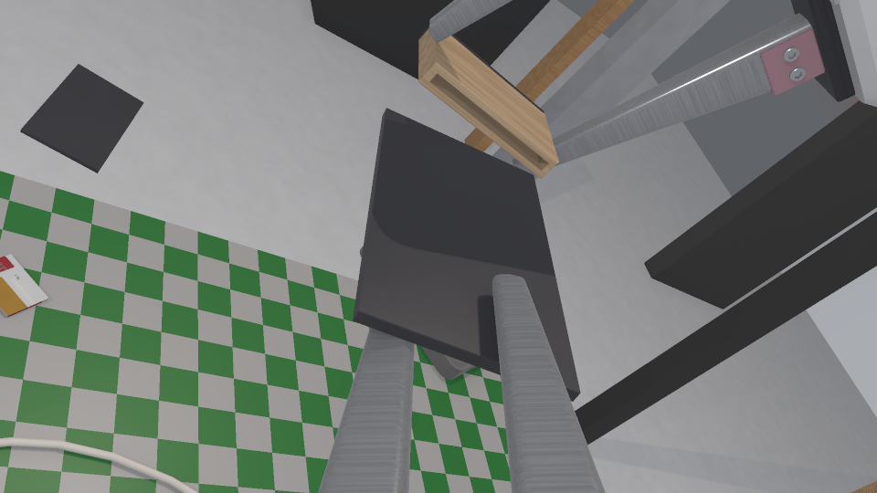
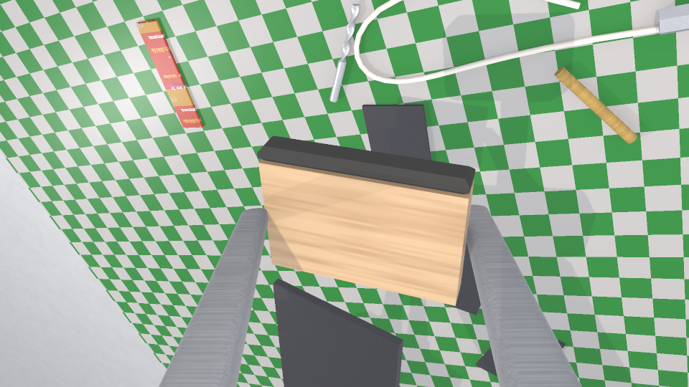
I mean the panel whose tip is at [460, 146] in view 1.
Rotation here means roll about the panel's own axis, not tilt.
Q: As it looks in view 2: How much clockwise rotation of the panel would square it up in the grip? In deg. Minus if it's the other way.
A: 28.8
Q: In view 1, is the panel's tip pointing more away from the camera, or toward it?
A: Away
